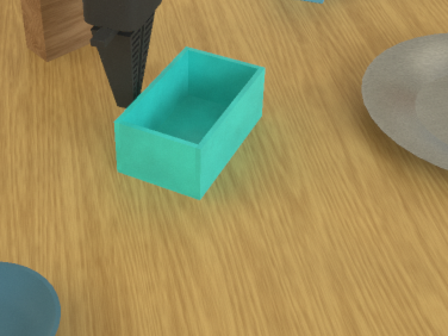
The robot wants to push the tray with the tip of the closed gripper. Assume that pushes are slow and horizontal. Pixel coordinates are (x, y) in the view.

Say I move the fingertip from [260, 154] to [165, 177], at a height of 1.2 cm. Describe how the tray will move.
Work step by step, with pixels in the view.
In the view, it goes mostly left.
The center of mass is at [192, 124]. Projected to the push's height, it's at [192, 131].
The push's line passes below the center of mass.
Pushing left, below the center of mass, turns it clockwise.
Answer: It slides, and turns clockwise by about 30° (seen from above).
